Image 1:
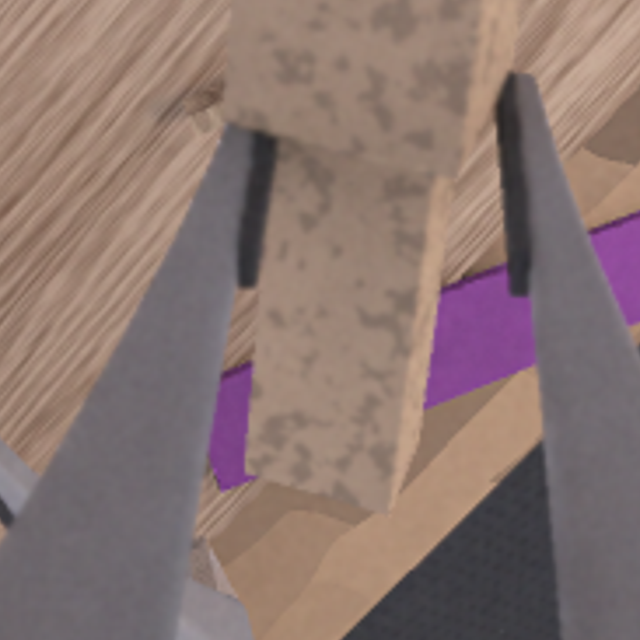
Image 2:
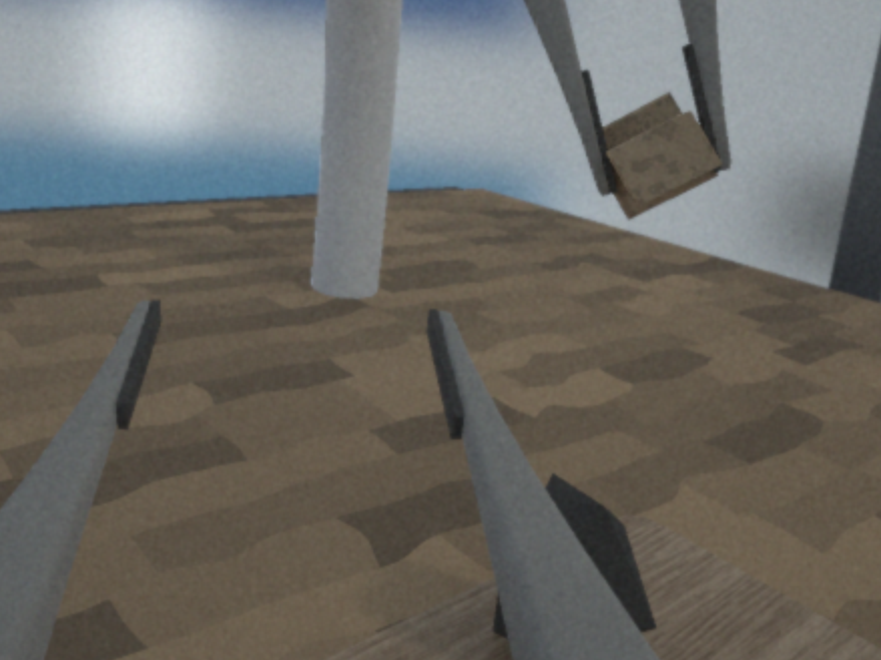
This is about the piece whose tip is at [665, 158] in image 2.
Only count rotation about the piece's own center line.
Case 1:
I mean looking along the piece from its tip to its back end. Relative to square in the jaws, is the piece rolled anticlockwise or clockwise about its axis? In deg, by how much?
16 degrees anticlockwise

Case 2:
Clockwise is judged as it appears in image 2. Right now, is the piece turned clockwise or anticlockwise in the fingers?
anticlockwise

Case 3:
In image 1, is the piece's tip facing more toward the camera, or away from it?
away

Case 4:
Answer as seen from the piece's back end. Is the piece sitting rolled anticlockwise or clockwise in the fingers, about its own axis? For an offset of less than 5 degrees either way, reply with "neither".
clockwise
